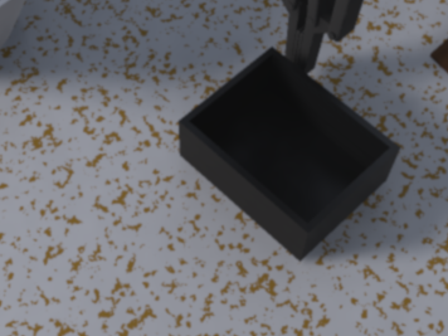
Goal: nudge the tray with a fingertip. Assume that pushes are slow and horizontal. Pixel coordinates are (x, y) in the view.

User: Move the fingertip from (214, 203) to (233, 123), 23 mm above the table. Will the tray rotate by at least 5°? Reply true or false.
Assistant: true

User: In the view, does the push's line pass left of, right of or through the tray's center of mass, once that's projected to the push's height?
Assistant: Left of it

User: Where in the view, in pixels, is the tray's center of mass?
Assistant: (284, 155)

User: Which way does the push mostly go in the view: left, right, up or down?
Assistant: up
